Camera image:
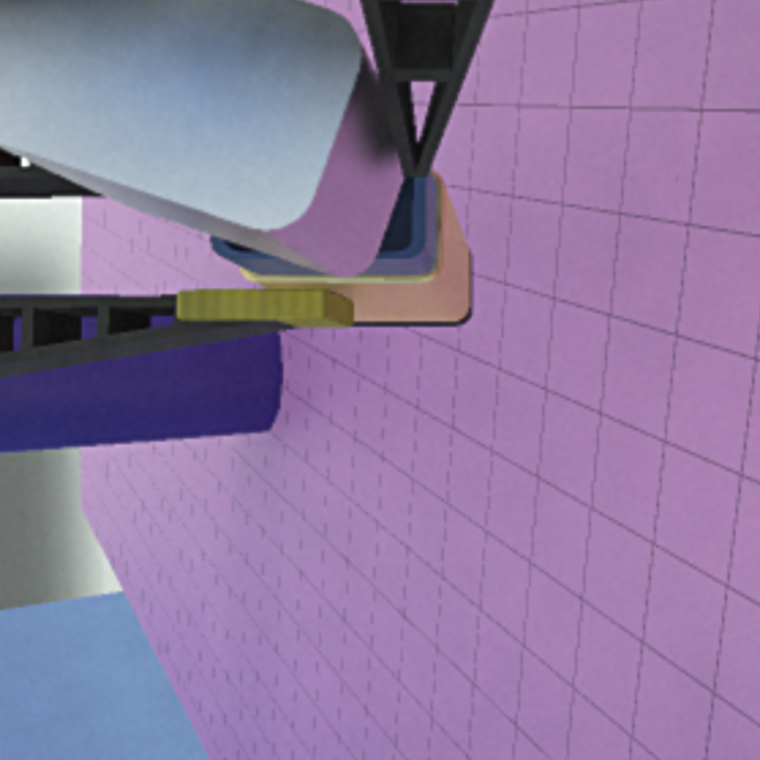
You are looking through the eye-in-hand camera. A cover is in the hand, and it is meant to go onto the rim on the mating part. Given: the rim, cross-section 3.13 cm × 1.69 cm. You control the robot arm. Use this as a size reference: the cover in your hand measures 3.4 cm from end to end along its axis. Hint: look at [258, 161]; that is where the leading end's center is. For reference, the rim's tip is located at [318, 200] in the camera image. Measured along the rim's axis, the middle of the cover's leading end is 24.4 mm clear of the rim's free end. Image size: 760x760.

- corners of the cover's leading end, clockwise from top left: [153, 38], [421, 128], [365, 287], [94, 195]
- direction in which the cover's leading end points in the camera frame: [0.00, 0.07, 1.00]
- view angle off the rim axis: 17°
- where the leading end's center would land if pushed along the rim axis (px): [303, 204]
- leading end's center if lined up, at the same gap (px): [276, 157]
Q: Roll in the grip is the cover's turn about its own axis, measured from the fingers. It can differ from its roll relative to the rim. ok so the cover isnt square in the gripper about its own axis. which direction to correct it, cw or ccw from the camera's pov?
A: ccw
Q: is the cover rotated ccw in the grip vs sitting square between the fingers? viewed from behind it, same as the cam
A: no
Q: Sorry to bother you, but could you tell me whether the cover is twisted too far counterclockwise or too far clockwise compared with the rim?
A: Clockwise
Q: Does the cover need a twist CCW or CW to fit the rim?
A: It needs a 19° twist CCW.
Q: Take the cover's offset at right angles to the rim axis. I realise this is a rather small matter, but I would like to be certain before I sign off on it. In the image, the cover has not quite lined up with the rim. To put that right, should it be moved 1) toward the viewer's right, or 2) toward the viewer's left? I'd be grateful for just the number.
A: 1
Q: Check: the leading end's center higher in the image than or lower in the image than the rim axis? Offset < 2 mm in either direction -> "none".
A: none
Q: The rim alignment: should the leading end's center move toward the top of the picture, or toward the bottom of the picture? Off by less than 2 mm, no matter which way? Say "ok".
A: ok
